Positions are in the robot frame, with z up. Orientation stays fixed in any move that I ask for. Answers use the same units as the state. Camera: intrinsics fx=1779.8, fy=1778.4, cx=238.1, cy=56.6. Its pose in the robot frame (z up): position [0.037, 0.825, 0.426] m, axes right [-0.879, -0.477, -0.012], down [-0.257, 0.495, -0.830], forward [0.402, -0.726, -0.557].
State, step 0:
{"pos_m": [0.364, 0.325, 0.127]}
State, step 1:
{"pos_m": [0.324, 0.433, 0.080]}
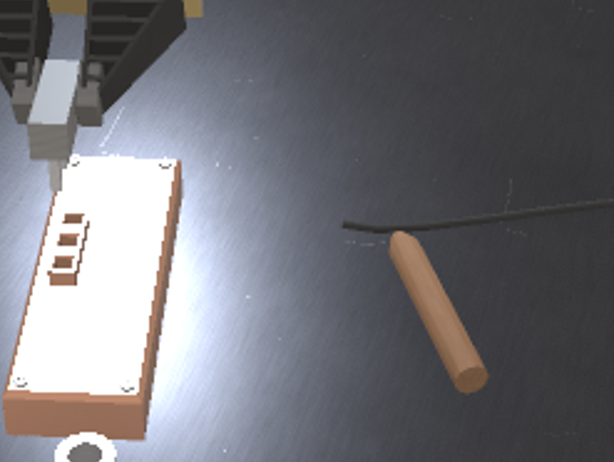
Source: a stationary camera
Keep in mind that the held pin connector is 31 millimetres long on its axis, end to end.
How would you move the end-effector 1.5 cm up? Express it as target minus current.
[0.000, 0.000, 0.015]
